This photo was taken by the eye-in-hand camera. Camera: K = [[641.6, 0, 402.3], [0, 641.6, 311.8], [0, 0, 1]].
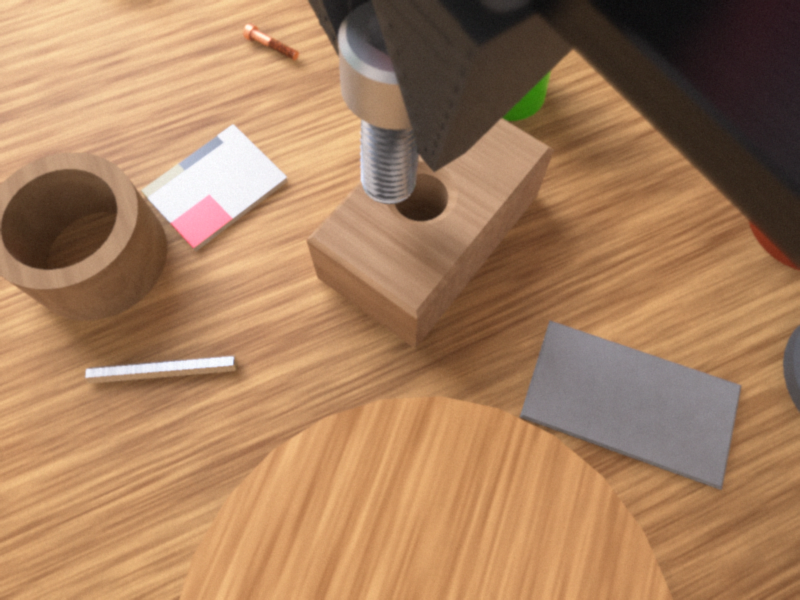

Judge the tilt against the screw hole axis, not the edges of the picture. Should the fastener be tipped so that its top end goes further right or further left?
left
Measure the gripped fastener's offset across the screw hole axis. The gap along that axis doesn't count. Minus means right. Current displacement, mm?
7.4 mm
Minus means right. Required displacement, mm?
-7.4 mm
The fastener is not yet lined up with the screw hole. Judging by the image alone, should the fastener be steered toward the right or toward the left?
Toward the right
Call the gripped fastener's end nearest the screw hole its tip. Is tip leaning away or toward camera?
toward
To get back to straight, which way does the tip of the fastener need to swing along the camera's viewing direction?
Away from the camera
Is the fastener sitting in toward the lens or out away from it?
in
